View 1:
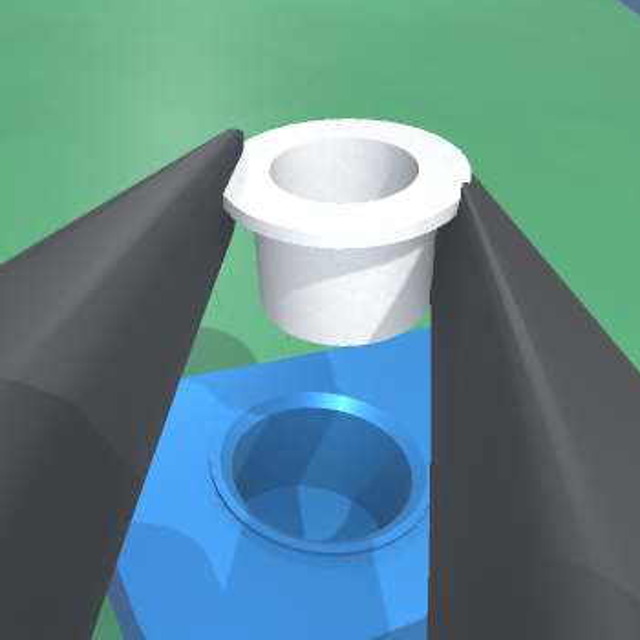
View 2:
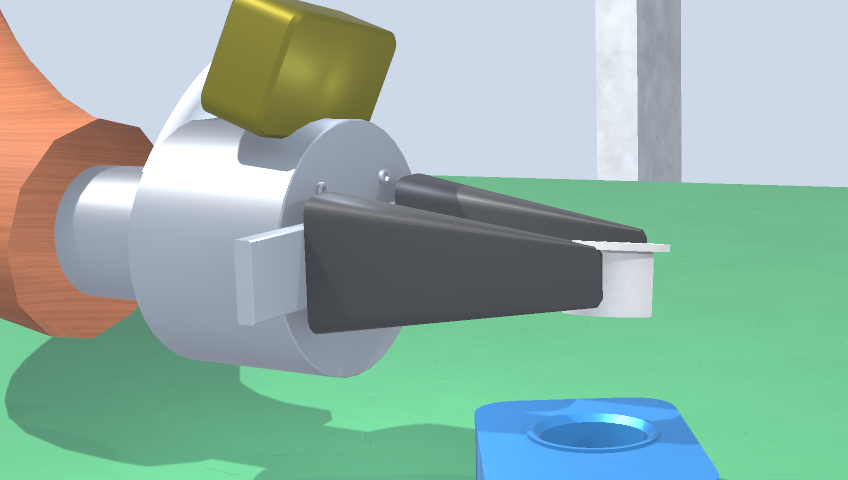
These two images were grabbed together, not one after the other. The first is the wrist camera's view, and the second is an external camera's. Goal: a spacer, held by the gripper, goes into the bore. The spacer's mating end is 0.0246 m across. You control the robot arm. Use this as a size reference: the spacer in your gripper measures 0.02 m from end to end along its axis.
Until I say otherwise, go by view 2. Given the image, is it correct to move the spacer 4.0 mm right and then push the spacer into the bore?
Not yet. That move goes the wrong way. Tilt the spacer's back end 3° left and 9° to the near side, pivoting on its lower end. Shift the spacer 4.0 mm left. Then slide it straight in.
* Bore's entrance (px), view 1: (324, 462)
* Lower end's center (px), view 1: (346, 291)
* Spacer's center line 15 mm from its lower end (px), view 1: (344, 200)
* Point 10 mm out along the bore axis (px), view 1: (333, 421)
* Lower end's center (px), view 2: (606, 314)
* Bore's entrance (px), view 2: (593, 429)
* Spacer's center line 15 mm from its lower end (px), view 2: (608, 260)
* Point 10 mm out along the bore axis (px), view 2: (593, 395)
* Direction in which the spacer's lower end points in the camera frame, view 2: [-0.04, 1.00, 0.01]
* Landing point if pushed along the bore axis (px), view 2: (608, 429)
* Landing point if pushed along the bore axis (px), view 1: (316, 444)

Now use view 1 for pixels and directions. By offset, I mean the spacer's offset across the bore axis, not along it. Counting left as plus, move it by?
-1.9 mm

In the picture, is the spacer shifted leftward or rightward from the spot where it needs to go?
It's shifted leftward.
